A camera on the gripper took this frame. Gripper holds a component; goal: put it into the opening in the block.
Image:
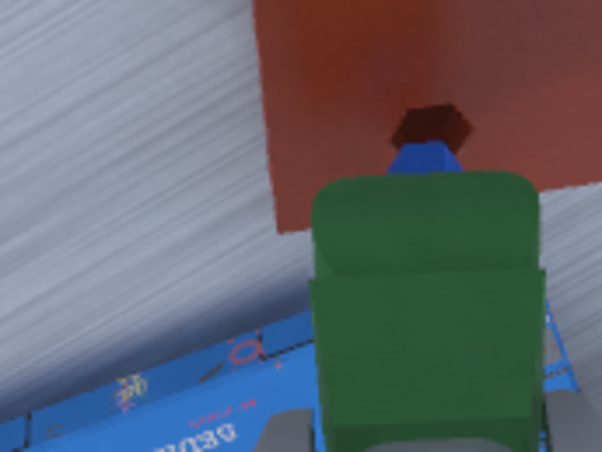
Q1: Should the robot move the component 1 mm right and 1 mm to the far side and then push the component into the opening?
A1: Not yet. Swing the component's rear end 9 degrees right and 2 degrees to the far side, pivoting on its tip. Then make that move, and slide it straight in.
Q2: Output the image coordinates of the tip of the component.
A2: (424, 167)
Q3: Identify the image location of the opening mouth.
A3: (431, 137)
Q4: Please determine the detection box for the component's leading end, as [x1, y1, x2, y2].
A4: [388, 140, 461, 194]
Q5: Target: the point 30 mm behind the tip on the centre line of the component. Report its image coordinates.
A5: (432, 429)
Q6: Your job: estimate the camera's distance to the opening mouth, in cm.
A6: 14.8 cm
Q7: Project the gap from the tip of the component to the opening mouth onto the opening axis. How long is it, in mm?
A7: 5 mm
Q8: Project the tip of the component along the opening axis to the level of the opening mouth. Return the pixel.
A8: (415, 134)
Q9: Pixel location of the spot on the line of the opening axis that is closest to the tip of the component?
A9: (441, 170)
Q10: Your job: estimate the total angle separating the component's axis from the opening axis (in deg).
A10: 10 degrees
